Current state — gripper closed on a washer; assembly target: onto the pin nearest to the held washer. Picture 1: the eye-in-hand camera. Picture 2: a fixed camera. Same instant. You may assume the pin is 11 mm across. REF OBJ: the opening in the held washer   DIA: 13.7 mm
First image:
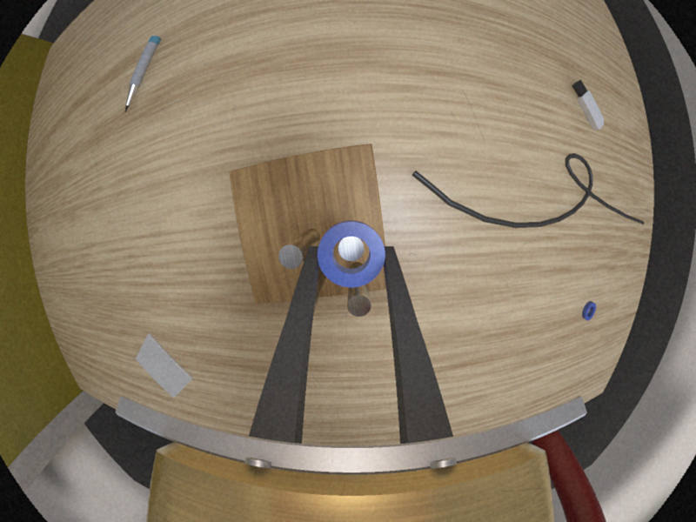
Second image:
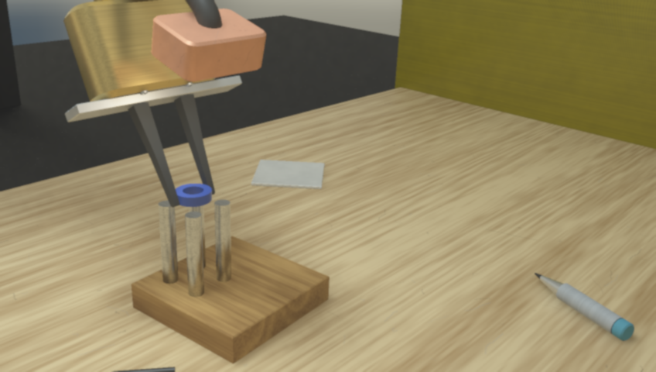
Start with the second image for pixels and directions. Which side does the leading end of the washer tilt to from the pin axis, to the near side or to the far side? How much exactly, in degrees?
0°

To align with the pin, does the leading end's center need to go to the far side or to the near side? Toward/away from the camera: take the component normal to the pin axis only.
far side
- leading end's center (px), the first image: [351, 251]
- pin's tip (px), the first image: [351, 248]
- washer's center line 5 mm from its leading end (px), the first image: [351, 254]
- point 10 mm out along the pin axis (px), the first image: [351, 253]
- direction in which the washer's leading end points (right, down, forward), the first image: [0.01, -0.26, 0.97]
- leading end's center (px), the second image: [193, 199]
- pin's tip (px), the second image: [193, 214]
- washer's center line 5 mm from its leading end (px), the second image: [193, 192]
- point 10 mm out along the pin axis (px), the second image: [192, 201]
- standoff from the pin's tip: 11.4 mm
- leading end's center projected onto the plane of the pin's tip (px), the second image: [194, 215]
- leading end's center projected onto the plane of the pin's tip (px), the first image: [351, 246]
